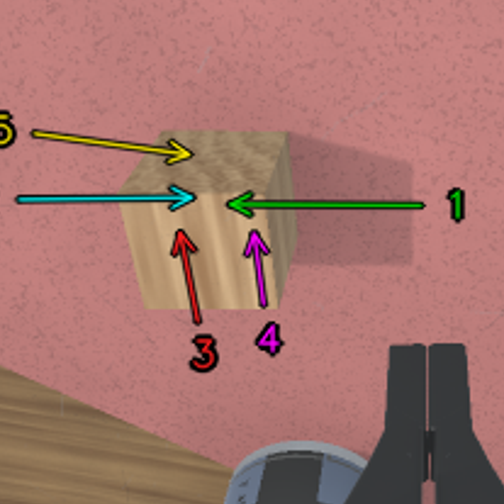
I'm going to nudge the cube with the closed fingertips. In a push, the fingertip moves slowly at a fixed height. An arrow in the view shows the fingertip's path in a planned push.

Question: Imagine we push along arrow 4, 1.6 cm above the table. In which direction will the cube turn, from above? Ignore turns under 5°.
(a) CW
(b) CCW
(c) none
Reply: b

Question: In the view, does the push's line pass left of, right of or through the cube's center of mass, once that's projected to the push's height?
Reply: Right of it

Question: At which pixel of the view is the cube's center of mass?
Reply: (218, 217)

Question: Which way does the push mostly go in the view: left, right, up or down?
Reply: up

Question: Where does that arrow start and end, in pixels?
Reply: From (263, 304) to (254, 234)
